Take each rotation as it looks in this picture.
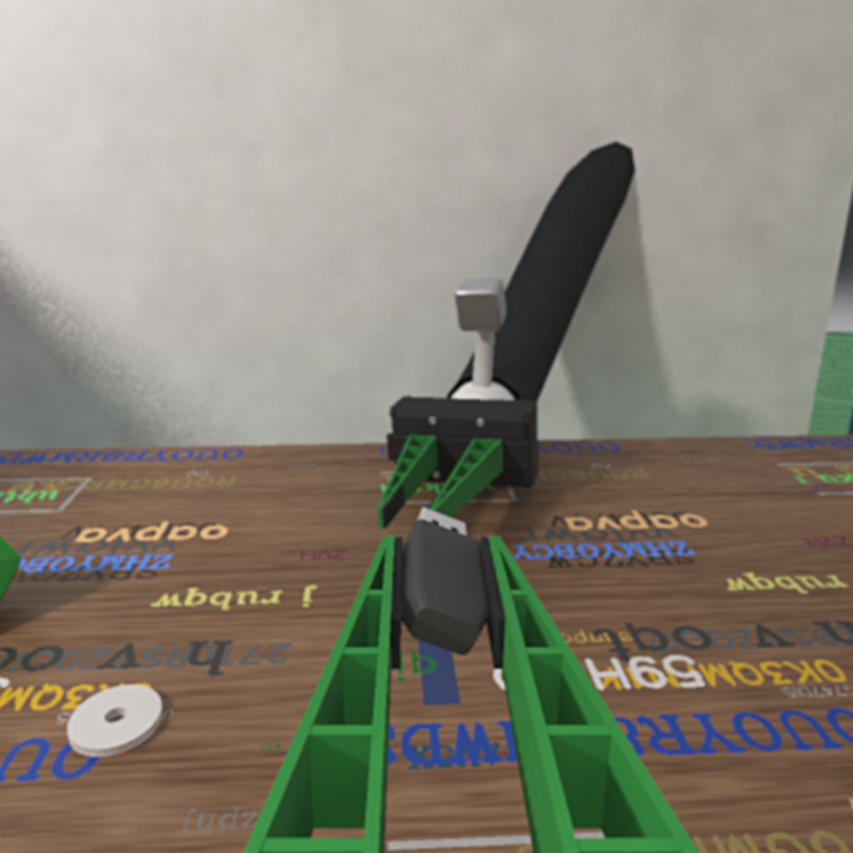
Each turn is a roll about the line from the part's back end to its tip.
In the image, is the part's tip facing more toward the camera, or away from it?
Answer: away

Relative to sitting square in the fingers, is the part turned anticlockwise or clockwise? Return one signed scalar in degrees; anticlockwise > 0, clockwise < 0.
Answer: -22
